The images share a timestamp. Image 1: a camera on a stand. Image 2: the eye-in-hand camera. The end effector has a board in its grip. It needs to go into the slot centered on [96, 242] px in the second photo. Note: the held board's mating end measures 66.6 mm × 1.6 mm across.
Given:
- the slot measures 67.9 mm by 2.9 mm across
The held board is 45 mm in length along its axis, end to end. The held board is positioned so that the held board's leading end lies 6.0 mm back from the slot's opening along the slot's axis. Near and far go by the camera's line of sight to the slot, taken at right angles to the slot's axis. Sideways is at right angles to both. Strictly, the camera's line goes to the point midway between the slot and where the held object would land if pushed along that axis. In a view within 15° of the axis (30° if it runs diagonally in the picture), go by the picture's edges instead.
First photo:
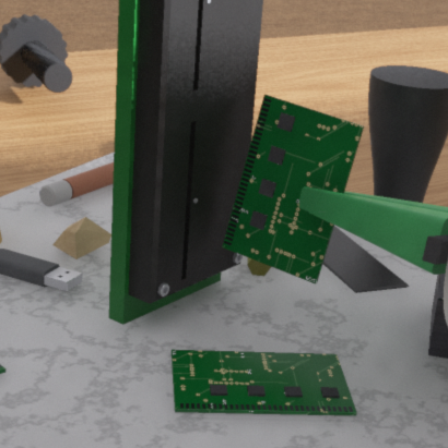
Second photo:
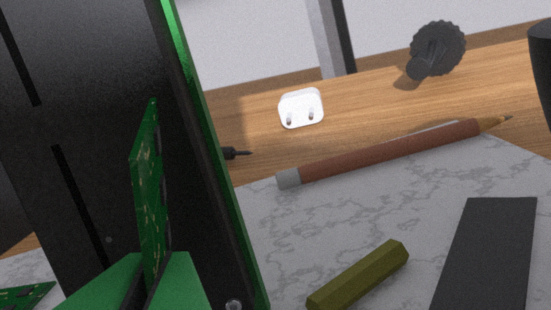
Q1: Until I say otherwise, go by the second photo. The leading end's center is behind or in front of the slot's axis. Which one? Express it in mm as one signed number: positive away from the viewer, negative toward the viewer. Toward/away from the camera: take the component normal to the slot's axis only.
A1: -26.2
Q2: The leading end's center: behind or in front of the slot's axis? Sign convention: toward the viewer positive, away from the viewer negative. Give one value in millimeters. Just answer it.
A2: 26.2
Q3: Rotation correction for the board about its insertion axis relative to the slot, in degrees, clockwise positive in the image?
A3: -14
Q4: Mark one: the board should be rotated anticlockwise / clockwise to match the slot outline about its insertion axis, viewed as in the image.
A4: anticlockwise
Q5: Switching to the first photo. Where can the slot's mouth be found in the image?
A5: (188, 202)
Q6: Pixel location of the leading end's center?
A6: (243, 171)
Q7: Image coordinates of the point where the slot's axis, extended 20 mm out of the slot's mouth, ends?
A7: (227, 216)
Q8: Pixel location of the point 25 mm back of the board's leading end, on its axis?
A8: (295, 190)
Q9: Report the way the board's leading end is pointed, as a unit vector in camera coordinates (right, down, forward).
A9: [-0.86, -0.35, 0.38]
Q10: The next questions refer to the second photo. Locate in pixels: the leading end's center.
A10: (165, 205)
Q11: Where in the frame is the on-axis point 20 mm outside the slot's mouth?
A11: (72, 276)
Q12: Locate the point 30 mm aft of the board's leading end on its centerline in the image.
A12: (157, 262)
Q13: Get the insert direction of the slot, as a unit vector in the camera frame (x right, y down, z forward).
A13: [-0.01, -0.32, 0.95]
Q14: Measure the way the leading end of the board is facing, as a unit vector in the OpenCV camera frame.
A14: [-0.14, -0.36, 0.92]
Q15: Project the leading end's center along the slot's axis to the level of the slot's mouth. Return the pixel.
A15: (169, 197)
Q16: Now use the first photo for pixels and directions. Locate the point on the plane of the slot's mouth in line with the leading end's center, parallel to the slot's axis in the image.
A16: (232, 168)
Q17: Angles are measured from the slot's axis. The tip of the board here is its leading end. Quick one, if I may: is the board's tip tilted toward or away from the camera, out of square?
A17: Toward
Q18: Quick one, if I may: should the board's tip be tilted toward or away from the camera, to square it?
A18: Away
